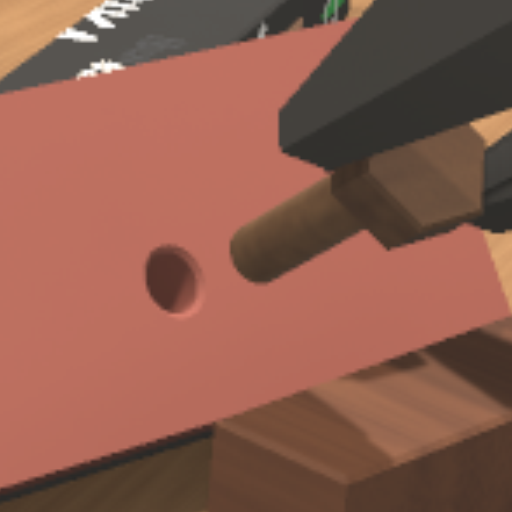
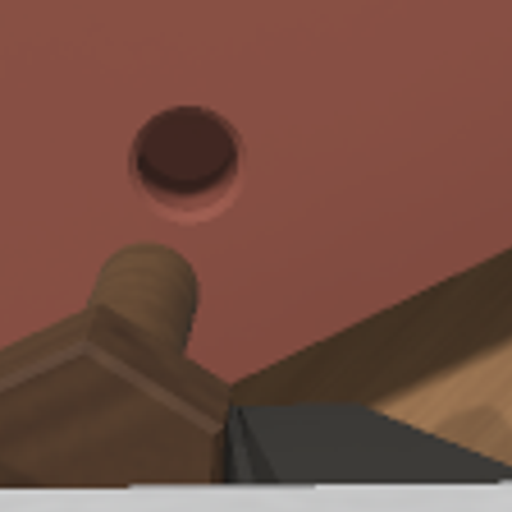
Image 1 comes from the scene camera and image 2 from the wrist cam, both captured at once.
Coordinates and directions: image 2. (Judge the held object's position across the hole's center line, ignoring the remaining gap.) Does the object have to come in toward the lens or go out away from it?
in

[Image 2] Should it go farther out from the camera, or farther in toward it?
Farther in toward the camera, 3.0 mm.

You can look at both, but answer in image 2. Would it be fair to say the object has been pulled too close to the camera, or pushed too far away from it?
pushed

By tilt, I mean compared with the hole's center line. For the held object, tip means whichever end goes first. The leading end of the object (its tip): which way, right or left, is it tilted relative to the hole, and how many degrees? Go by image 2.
Right, 6°

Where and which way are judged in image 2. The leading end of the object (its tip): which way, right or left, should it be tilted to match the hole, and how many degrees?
Left, 6°

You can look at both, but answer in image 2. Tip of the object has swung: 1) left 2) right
2

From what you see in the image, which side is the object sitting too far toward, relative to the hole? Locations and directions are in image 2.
The left

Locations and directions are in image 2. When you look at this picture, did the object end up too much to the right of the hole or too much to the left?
left
